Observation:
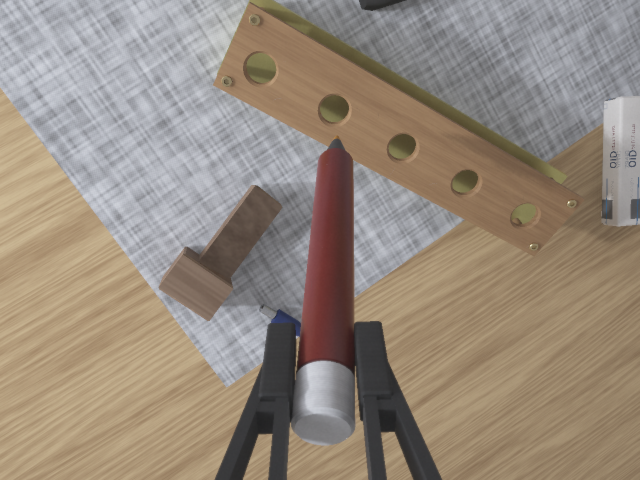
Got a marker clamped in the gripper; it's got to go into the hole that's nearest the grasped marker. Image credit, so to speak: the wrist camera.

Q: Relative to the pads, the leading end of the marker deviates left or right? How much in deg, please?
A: Right, 3°
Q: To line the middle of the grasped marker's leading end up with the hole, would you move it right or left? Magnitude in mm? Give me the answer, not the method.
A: 0 mm
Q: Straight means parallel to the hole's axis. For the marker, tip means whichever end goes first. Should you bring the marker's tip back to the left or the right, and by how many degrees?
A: The left, 4°
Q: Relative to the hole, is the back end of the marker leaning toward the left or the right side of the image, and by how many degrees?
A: Toward the left side, 4 degrees
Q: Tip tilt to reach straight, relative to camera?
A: 7° away from the camera.
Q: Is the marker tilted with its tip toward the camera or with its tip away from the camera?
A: It's tilted 7° with its tip toward the camera.
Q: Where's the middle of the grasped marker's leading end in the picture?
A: (336, 136)
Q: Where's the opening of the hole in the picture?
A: (334, 110)
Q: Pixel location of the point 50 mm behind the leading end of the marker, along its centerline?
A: (334, 196)
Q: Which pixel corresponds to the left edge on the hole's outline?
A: (320, 112)
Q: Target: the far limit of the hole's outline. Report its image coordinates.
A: (336, 124)
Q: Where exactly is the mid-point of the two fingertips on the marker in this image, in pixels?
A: (324, 335)
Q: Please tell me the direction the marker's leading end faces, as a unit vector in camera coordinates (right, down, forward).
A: [0.05, -0.62, 0.79]
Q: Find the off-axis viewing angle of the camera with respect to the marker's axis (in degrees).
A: 26°
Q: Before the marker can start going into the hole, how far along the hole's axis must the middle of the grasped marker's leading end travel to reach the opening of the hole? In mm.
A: 42 mm
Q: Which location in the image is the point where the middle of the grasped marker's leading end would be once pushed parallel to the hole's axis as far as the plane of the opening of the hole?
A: (334, 110)
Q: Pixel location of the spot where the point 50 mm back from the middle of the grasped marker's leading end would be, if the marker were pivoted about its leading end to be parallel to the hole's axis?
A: (341, 180)
